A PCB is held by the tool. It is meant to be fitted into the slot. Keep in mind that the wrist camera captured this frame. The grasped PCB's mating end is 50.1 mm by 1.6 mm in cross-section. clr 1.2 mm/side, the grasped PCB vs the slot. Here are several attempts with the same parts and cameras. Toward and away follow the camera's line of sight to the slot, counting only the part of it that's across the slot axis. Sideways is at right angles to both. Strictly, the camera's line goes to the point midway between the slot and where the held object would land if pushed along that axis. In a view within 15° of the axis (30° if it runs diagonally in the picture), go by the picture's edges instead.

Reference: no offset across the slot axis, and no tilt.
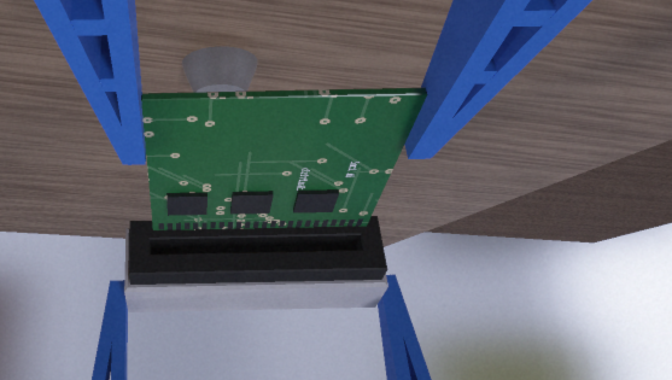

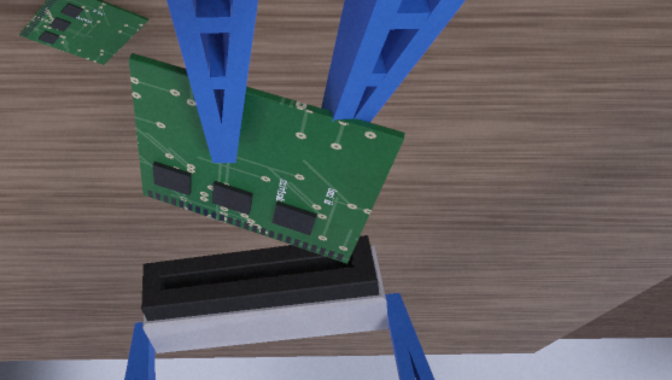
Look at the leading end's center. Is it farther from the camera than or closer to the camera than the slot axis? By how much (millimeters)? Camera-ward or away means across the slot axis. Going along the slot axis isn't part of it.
6 mm closer
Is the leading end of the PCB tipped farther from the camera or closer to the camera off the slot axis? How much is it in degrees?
12 degrees farther
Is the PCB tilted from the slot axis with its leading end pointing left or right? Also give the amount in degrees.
10 degrees left
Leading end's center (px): (243, 225)
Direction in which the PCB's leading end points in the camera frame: [0.01, 0.57, 0.82]

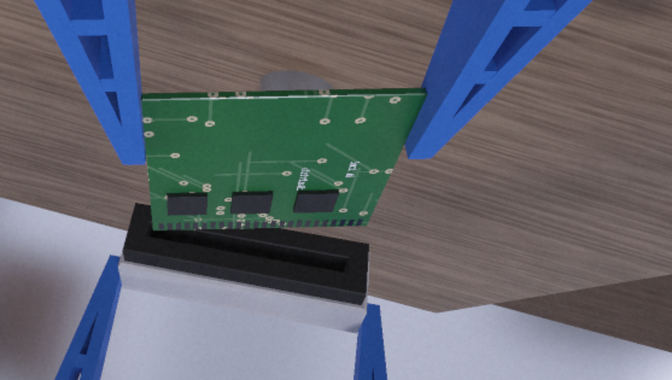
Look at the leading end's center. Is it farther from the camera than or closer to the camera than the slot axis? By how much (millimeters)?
4 mm closer
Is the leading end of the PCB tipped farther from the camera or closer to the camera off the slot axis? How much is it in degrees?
1 degree farther
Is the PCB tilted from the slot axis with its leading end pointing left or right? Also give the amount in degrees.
1 degree left
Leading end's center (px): (259, 225)
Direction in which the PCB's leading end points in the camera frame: [0.01, 0.57, 0.82]

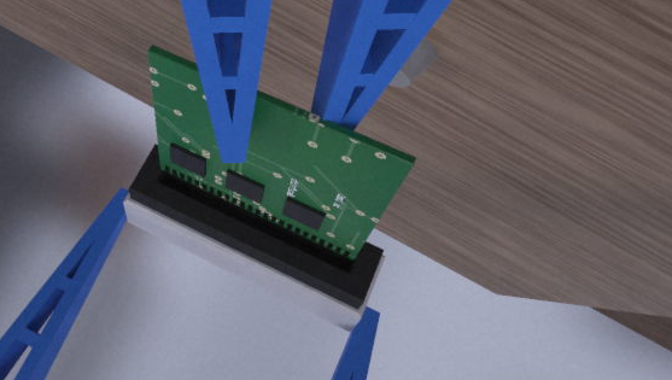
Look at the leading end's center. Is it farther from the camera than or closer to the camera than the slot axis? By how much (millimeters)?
1 mm closer
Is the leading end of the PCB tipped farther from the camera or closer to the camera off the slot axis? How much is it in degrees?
0 degrees
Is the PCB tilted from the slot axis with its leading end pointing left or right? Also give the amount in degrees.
0 degrees
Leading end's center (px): (255, 210)
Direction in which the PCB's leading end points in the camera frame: [0.03, 0.49, 0.87]

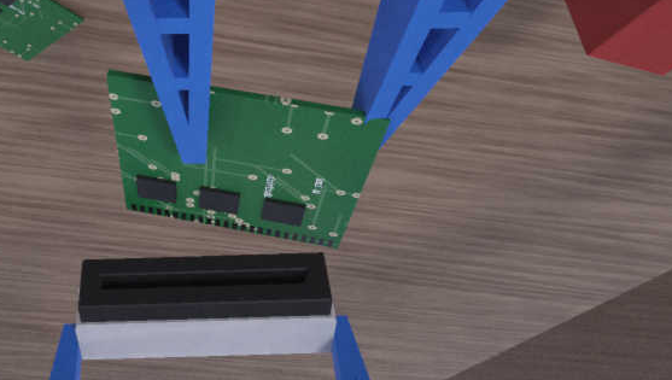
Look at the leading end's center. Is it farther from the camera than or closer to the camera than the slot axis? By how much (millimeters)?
1 mm farther
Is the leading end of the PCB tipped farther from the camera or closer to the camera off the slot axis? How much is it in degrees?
12 degrees farther
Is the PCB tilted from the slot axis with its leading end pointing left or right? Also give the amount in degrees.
2 degrees left
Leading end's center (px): (230, 225)
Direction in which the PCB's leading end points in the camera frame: [0.01, 0.57, 0.82]

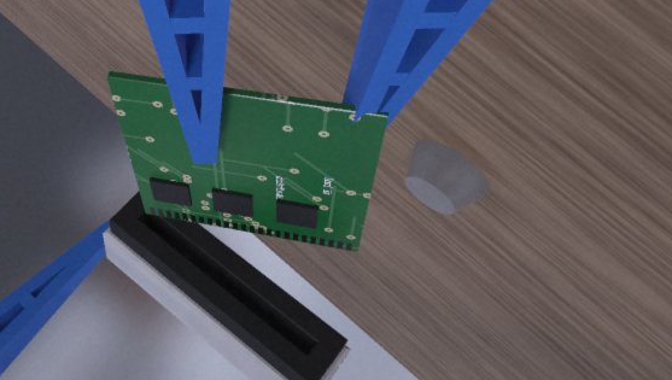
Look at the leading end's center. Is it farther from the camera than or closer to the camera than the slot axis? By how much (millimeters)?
8 mm farther
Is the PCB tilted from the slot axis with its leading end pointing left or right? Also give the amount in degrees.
6 degrees right
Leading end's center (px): (248, 229)
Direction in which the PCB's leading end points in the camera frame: [0.10, 0.59, 0.80]

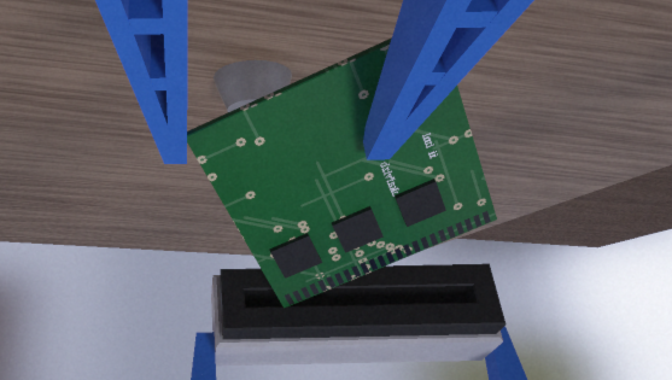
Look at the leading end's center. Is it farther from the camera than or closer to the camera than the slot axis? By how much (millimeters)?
6 mm farther
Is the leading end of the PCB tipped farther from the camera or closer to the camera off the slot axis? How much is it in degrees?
1 degree closer
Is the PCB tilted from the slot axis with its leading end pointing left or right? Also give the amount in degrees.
31 degrees right
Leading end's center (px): (387, 262)
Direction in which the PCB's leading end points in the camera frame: [0.42, 0.74, 0.52]

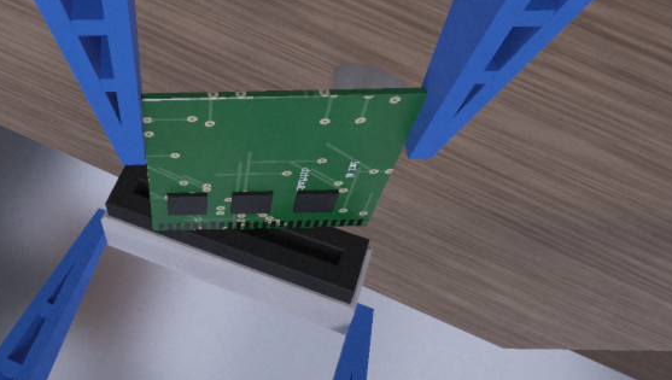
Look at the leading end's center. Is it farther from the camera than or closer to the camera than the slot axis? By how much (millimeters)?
2 mm closer
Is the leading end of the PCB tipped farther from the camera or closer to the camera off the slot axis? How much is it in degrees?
1 degree farther
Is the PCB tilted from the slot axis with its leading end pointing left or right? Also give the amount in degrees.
2 degrees left
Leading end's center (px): (259, 225)
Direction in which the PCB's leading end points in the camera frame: [0.01, 0.57, 0.82]
